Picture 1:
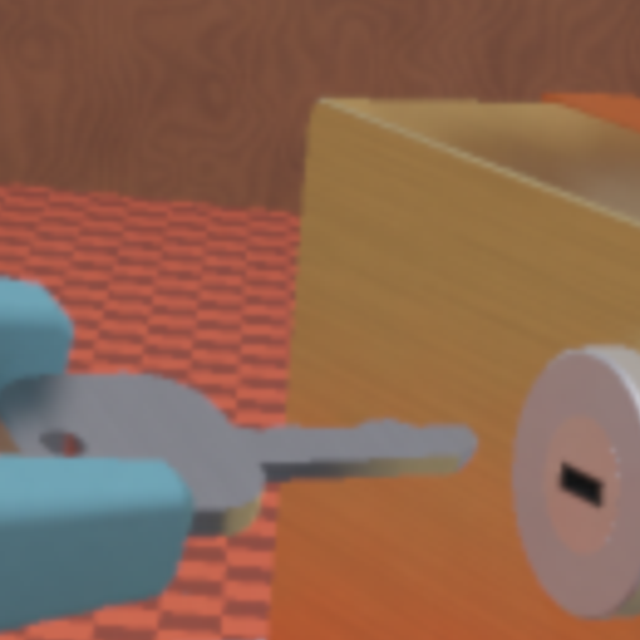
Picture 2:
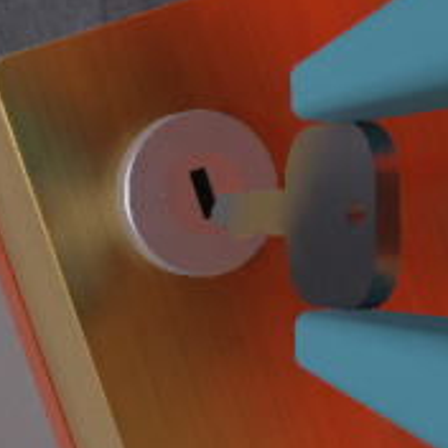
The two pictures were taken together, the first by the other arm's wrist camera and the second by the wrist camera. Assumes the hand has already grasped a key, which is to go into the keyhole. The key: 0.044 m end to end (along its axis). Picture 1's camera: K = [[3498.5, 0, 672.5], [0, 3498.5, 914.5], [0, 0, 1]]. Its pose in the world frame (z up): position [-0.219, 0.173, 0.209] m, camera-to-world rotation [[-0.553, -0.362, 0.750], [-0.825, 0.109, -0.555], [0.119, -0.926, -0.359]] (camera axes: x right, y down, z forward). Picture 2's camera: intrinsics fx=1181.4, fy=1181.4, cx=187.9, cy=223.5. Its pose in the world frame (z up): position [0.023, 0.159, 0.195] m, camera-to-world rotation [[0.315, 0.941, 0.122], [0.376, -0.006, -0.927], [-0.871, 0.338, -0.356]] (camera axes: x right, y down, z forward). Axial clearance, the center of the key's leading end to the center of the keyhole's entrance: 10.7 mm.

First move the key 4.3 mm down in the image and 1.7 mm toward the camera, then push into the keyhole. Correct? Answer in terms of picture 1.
No. Twist the key 19° counterclockwise, as seen from its back end. Then make that move, and push it straight in.
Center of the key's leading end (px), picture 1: x=470, y=442
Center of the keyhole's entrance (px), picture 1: x=581, y=484
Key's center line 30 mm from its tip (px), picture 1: x=170, y=454
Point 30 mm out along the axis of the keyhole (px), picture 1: x=293, y=499
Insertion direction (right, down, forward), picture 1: [0.82, -0.11, 0.55]
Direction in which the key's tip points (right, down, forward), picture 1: [0.82, -0.11, 0.55]
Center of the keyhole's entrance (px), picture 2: x=204, y=193
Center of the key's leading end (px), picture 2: x=218, y=218
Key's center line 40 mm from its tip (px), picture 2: x=366, y=214
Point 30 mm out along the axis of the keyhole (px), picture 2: x=297, y=185
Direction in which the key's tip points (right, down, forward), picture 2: [-0.38, 0.01, 0.93]
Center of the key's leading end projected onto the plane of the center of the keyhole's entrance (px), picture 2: x=189, y=219
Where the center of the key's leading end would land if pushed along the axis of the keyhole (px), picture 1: x=569, y=438

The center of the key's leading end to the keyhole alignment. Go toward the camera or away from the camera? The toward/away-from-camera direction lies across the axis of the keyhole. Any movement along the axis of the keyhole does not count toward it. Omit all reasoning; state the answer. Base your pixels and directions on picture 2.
Away

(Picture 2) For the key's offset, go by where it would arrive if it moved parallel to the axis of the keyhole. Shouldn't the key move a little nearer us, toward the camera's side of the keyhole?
No
